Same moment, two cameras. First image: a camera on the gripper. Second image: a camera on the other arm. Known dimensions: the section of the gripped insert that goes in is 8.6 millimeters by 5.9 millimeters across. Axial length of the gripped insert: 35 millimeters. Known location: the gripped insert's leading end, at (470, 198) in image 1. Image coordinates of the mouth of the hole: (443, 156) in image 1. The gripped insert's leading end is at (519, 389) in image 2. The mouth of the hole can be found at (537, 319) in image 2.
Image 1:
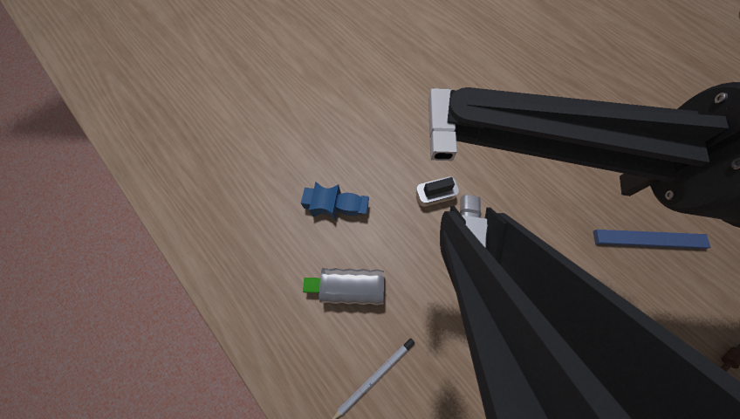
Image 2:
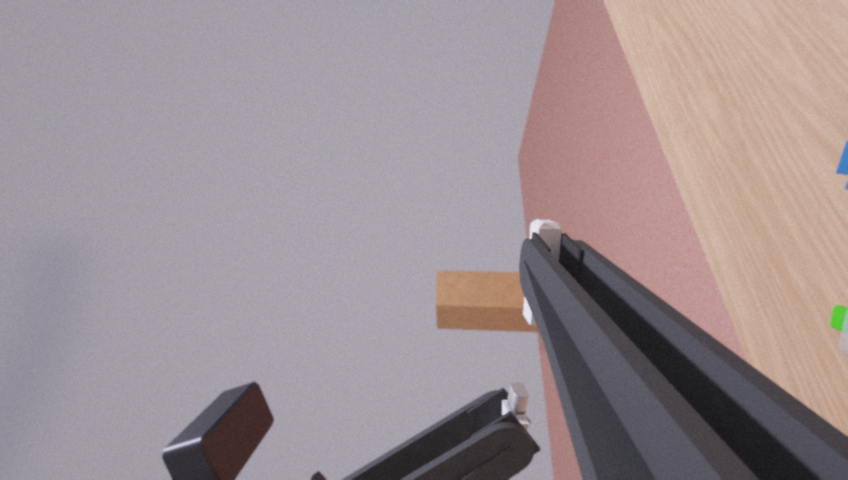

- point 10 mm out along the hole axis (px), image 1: (444, 174)
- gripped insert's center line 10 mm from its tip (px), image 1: (470, 218)
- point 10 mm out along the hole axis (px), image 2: (535, 342)
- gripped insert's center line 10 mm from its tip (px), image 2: (515, 410)
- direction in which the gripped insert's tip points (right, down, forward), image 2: [0.07, -0.96, -0.28]
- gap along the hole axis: 0.0255 m
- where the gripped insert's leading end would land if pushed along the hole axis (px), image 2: (524, 328)
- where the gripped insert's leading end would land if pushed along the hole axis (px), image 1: (466, 149)
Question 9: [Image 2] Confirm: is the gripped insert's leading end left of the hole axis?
yes
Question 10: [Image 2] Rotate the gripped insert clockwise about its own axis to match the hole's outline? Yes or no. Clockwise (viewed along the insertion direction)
no
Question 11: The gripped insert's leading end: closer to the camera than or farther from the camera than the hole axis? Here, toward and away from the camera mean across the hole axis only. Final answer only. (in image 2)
closer
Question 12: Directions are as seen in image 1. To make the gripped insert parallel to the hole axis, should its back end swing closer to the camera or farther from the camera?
farther
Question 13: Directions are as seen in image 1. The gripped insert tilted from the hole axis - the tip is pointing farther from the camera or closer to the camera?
farther
